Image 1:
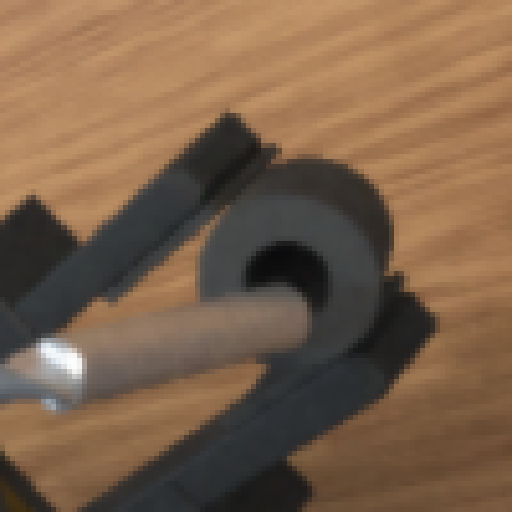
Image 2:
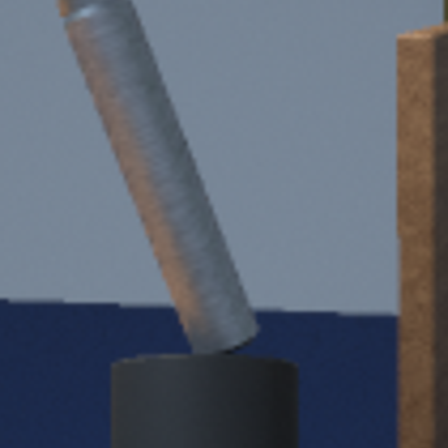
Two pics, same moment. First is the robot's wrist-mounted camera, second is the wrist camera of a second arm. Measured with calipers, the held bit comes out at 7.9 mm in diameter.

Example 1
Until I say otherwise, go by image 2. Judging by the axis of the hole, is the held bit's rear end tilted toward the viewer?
Yes

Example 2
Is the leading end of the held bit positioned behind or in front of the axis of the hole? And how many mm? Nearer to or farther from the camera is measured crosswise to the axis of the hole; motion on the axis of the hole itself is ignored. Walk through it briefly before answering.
Image 2: leading end at [228, 347], hole at [204, 364]
Image 1: leading end at [285, 315], hole at [286, 282]
Let g be the gap along the axis, d the offset away from image 2's camera, and s the offset to the right in image 2
s ≈ 2.7 mm
In image 2 it looks 2.0 mm out along the axis: 0.99 g - 0.11 d = 2.0
In image 1 it looks 3.7 mm out along the axis: 0.24 g - 0.9 d + 0.38 s = 3.7
Solving: g = 1.7 mm, d = -2.5 mm
=> 2.5 mm in front

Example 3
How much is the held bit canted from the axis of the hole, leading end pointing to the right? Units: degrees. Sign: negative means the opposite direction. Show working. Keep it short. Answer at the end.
Leading end at [228, 347]
30 mm back along its center line: [131, 99]
If it were straight, that would be at [228, 92]
The difference has a component of 94.2 px to the left
At about 8.84 px/mm, that's 94.2 / 8.84 = 10.7 mm
Its rear end leans asin(10.7 / 30) = 21° that way, so its leading end points to the right
=> 21
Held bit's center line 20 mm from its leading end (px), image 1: [177, 343]
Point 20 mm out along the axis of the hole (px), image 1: [268, 321]
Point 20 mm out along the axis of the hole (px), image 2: [204, 195]
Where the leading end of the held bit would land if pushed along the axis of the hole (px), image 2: [228, 362]
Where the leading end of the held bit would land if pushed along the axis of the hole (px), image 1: [287, 312]
